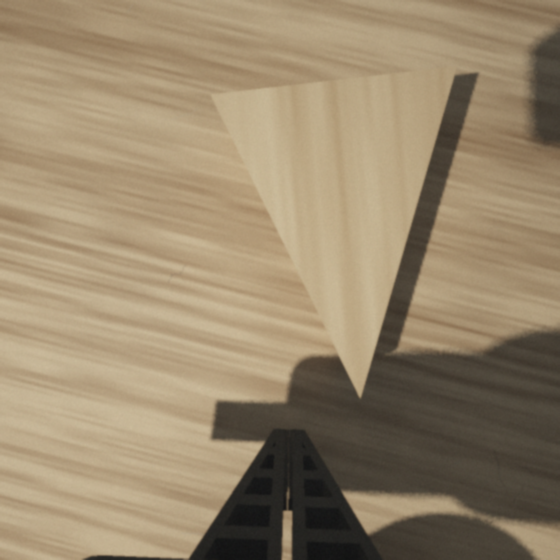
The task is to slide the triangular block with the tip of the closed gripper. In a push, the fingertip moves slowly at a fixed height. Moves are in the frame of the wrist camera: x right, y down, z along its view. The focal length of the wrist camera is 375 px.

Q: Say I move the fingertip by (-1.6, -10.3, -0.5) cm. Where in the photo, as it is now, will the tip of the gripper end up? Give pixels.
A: (242, 137)

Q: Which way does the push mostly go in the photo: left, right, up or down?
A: up

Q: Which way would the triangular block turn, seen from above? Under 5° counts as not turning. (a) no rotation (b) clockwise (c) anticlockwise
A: b
